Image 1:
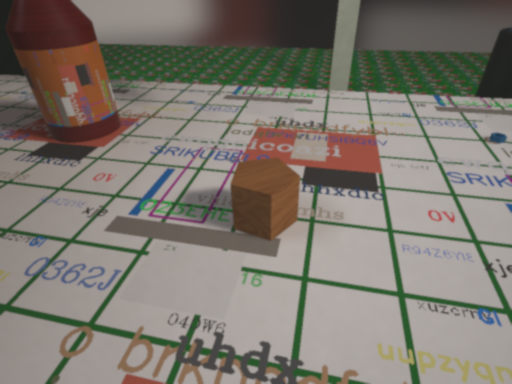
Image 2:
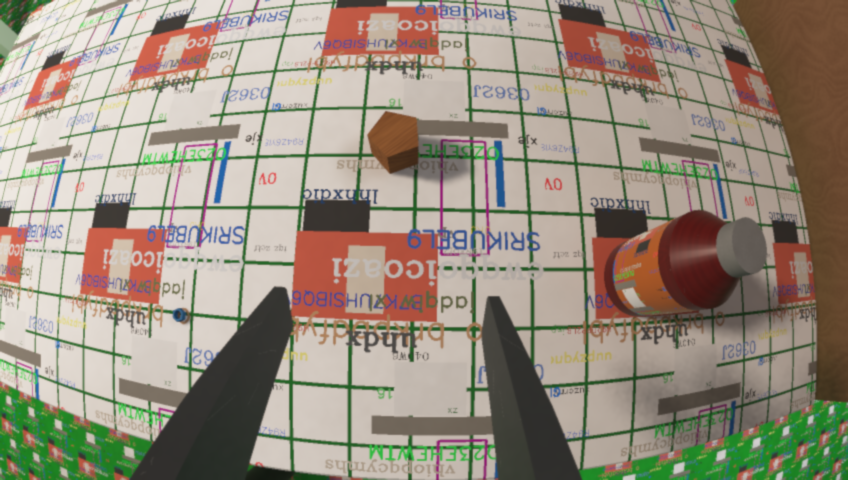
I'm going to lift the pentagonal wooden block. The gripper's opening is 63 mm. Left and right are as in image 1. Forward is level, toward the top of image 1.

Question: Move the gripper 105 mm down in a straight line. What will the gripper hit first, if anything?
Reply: Nothing
